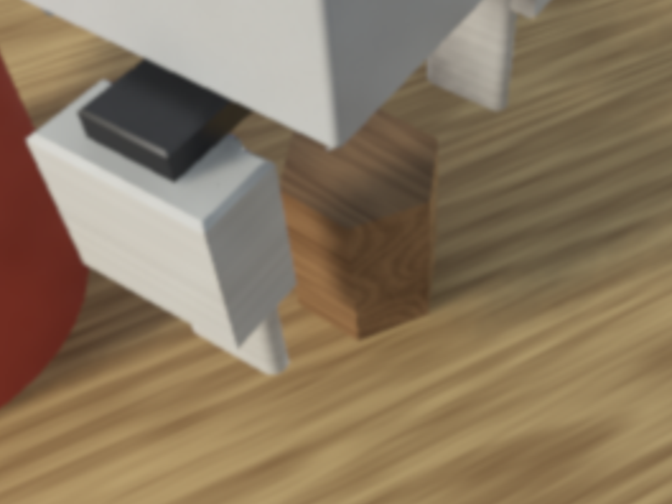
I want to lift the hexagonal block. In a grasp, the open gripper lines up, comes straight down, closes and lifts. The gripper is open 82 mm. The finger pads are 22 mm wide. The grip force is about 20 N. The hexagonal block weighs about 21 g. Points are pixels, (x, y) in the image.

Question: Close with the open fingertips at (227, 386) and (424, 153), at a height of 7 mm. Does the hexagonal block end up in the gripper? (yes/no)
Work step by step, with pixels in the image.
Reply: Way in: clear.
The fingers overlap it by 34 mm from their tips.
Width at the pads: 31 mm
Once gripped, the pads press on it head-on.
Weight: about 21 g
Center of mass: (364, 225), 8 mm horizontally from the middle of where it's gripped
The pads can hold that.
Answer: yes
